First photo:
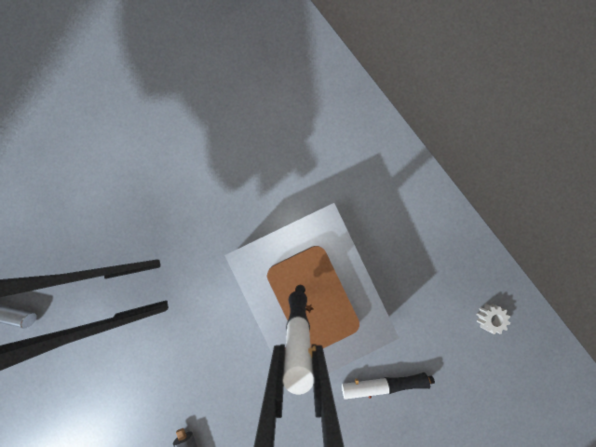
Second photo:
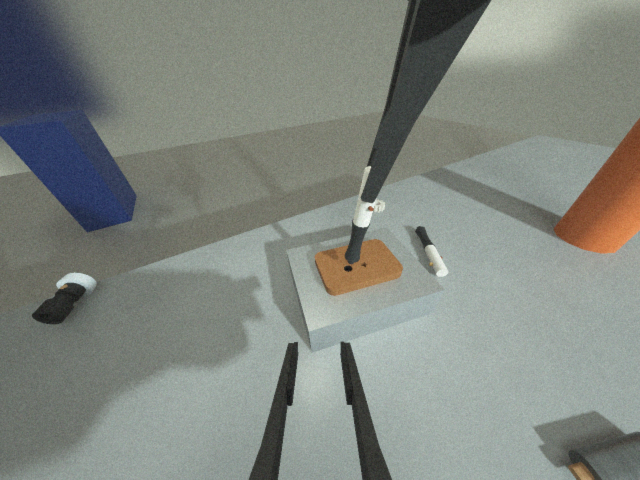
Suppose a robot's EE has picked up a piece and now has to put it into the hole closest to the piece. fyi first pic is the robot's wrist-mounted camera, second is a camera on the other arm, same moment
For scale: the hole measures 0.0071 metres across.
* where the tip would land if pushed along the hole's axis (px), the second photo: (350, 270)
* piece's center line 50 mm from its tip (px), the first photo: (298, 335)
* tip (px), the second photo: (350, 261)
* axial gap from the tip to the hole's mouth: 10.7 mm
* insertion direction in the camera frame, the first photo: [-0.02, 0.01, 1.00]
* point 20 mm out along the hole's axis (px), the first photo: (301, 297)
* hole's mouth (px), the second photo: (348, 268)
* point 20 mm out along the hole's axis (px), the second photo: (349, 251)
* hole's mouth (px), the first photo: (300, 289)
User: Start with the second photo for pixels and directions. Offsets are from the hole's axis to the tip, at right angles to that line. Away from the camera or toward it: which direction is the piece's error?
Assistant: Toward the camera.
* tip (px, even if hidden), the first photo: (297, 296)
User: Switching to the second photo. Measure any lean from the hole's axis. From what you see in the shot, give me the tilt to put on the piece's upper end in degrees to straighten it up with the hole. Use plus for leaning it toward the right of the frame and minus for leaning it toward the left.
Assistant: -7°
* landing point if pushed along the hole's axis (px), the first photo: (297, 292)
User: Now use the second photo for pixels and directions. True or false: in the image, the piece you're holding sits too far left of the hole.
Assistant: False
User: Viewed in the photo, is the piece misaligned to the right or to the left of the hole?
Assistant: Right
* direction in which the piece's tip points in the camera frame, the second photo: [-0.08, 0.75, 0.66]
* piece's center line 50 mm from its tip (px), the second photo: (363, 212)
